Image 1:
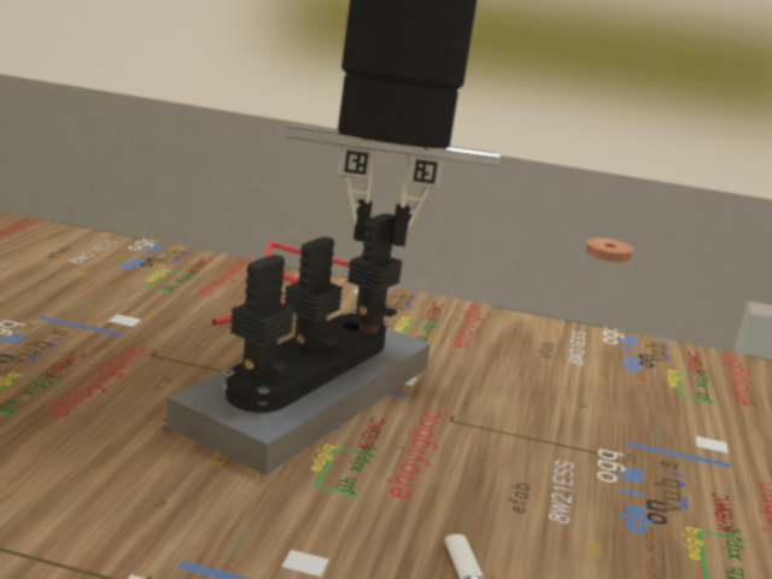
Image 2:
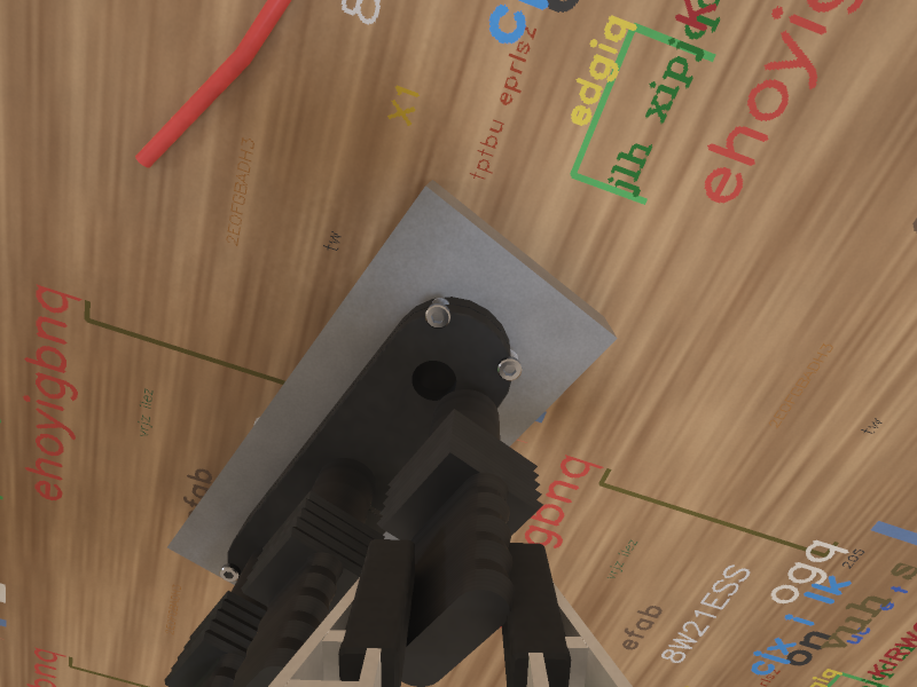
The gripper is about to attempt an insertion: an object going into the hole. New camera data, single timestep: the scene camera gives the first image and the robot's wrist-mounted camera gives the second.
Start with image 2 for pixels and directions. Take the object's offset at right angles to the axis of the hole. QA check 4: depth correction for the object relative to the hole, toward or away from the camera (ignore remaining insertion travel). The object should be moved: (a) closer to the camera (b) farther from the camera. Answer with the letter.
a
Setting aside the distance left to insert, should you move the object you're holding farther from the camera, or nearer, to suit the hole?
Nearer
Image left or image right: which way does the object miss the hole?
Image right
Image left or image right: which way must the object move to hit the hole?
Image left
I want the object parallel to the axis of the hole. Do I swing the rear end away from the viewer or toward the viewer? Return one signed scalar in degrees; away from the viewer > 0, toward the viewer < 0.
1
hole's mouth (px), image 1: [352, 326]
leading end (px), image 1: [368, 330]
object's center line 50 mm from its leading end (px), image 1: [377, 250]
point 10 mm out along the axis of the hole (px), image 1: [354, 310]
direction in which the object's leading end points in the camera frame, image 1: [-0.11, 0.93, 0.35]
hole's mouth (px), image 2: [434, 380]
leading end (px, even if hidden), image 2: [467, 406]
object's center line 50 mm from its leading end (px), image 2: [456, 542]
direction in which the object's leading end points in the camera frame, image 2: [0.05, -0.37, 0.93]
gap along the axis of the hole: 1.1 mm
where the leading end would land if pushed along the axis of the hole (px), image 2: [467, 404]
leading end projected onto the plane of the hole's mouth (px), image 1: [368, 332]
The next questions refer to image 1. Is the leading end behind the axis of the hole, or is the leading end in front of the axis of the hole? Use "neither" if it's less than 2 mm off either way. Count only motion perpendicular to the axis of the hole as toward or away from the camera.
in front
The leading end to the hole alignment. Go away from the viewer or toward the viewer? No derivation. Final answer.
away
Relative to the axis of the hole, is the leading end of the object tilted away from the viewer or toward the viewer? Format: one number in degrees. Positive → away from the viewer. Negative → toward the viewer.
-1
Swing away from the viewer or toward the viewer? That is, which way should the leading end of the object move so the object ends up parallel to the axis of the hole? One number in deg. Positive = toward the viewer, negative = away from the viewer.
-1
